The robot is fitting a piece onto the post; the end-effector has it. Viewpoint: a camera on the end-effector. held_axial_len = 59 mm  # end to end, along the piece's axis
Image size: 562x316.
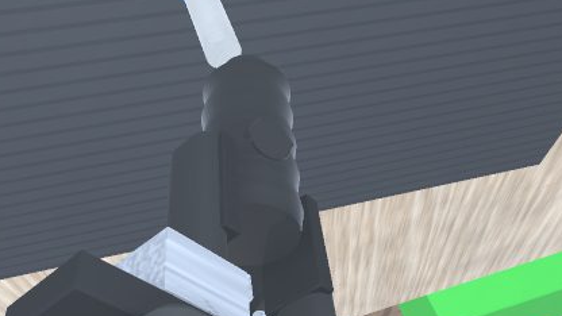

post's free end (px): [224, 54]
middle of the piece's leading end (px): [246, 75]
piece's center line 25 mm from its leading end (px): [247, 132]
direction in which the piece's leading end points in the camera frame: [-0.01, -0.73, 0.69]
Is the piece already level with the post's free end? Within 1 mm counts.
no
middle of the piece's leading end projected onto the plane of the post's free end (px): [235, 49]
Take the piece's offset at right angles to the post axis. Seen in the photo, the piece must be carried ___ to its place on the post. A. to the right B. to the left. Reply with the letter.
B
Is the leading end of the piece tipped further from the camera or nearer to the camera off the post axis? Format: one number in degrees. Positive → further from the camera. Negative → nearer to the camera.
+10
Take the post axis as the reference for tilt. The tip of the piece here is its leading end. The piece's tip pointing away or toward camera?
away
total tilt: 16°
